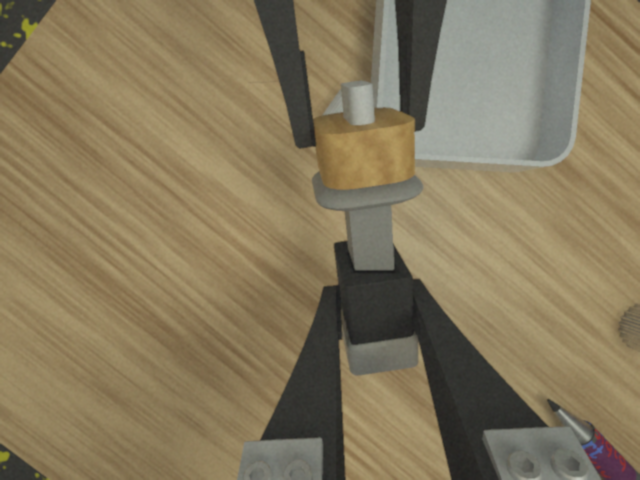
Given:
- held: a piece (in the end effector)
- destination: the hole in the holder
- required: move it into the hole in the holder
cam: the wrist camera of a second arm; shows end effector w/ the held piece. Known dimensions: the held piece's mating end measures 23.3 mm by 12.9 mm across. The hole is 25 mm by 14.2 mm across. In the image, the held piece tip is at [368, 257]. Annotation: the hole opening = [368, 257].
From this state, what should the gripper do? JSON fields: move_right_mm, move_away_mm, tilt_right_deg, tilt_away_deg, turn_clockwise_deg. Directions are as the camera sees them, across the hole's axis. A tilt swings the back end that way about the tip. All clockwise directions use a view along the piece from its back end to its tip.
{"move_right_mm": 0.0, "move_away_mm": 0.0, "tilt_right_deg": 0, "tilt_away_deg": 0, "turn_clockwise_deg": 0}
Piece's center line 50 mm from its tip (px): [357, 116]
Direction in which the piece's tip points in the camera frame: [0.13, 0.89, 0.44]

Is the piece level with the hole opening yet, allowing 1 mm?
Yes
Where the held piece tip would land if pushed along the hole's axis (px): [368, 257]
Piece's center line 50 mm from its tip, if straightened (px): [357, 116]
